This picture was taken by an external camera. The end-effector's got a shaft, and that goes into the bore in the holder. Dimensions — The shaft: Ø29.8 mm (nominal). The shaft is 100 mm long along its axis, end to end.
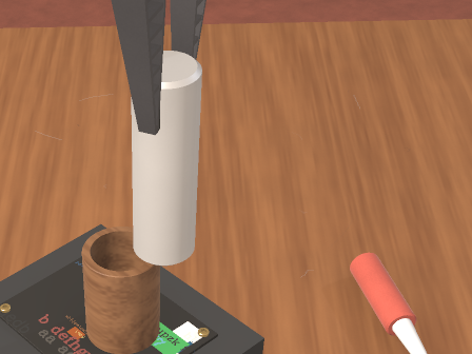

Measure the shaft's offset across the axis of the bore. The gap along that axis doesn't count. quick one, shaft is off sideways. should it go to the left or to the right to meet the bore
to the left

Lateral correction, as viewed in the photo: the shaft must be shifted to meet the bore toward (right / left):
Left

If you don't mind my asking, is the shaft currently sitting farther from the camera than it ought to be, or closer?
closer

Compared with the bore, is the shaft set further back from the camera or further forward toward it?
Further forward
